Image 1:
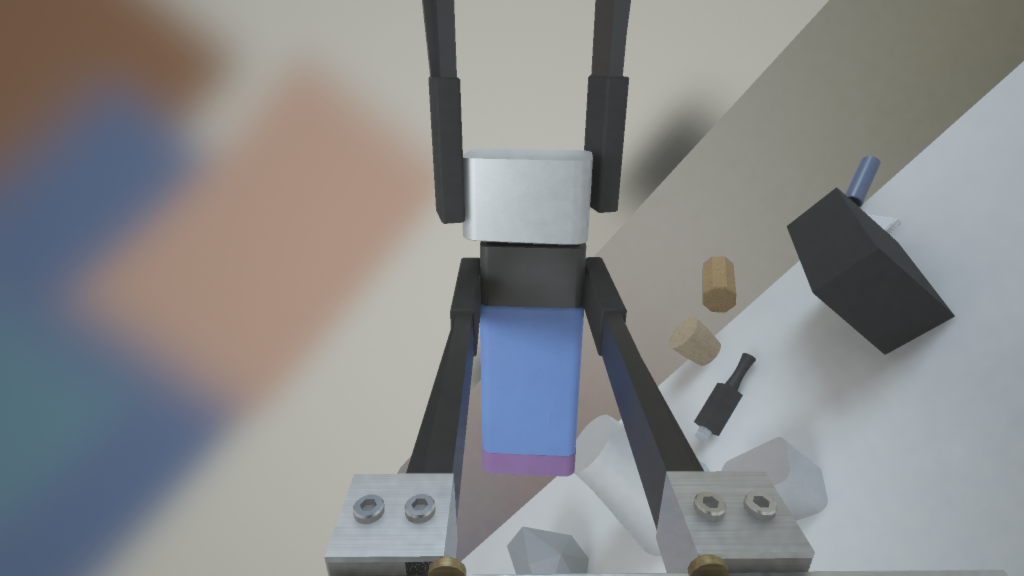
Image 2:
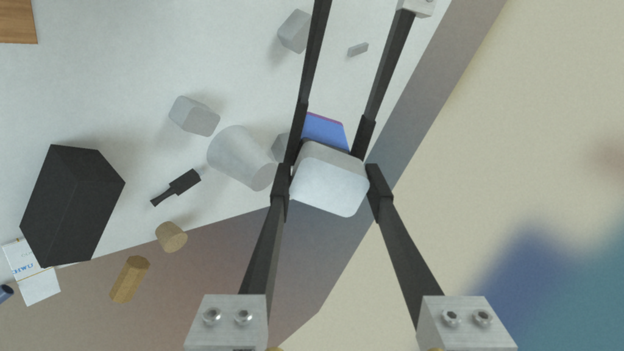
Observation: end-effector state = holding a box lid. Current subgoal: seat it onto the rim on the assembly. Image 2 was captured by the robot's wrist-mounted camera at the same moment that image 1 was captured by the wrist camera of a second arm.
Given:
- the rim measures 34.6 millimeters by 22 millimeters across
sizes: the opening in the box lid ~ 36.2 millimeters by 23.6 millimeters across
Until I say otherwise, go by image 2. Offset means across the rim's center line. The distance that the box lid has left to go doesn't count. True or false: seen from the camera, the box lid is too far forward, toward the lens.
True
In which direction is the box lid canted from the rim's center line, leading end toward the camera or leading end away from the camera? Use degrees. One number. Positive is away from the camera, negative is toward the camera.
-0.8
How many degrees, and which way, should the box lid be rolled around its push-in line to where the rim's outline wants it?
3.8° counterclockwise.
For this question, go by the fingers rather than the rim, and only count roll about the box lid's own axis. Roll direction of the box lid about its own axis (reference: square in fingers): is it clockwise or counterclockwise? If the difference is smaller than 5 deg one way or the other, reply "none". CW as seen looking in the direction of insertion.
Clockwise
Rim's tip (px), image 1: [533, 238]
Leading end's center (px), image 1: [527, 231]
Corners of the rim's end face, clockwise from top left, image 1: [485, 228], [582, 230], [587, 249], [478, 246]
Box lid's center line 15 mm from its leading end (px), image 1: [527, 185]
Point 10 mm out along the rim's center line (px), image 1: [533, 208]
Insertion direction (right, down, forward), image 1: [0.00, 0.93, 0.38]
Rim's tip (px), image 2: [322, 171]
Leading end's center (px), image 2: [327, 169]
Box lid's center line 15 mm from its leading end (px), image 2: [328, 180]
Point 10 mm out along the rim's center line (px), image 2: [322, 178]
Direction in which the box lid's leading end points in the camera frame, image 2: [0.02, -0.43, 0.90]
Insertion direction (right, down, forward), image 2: [0.01, -0.42, 0.91]
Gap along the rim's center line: 3.3 mm
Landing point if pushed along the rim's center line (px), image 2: [327, 167]
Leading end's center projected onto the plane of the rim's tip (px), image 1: [527, 241]
